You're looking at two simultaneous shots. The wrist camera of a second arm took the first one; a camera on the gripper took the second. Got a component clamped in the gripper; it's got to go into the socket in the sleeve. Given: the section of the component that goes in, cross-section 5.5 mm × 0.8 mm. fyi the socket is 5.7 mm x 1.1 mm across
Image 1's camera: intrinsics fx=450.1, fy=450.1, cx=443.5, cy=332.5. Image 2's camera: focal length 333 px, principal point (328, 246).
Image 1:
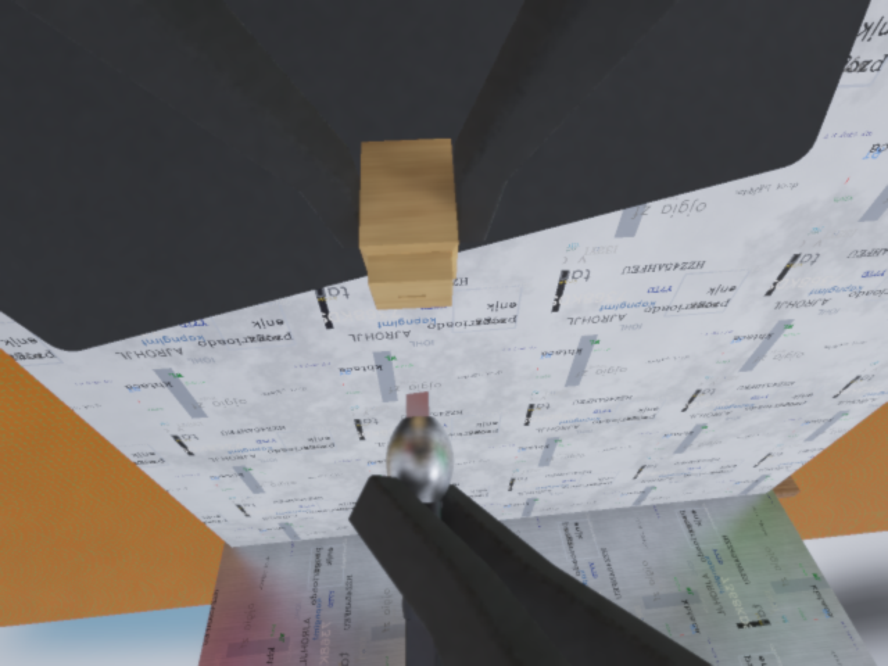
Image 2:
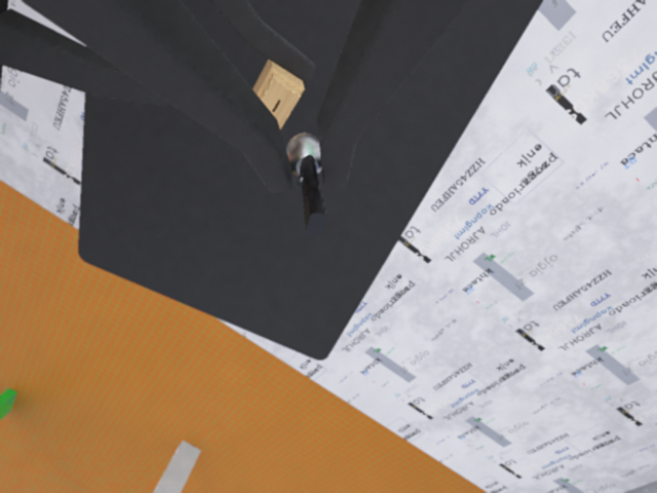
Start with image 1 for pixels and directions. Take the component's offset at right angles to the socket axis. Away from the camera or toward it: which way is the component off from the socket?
away
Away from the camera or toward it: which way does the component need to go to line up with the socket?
toward
